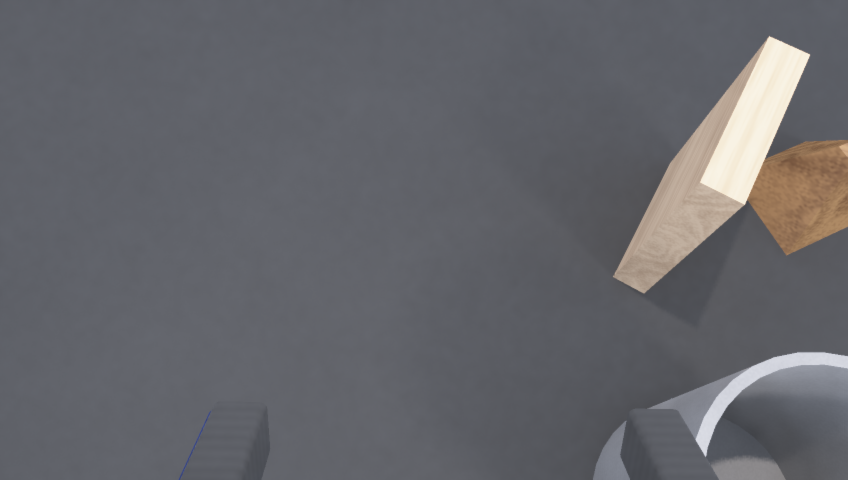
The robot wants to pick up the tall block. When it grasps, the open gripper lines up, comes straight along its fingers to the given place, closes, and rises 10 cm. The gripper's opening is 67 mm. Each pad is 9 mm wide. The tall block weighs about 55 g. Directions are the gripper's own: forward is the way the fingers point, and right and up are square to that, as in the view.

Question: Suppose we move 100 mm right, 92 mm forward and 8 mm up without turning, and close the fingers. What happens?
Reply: The fingers miss it, and close on air.
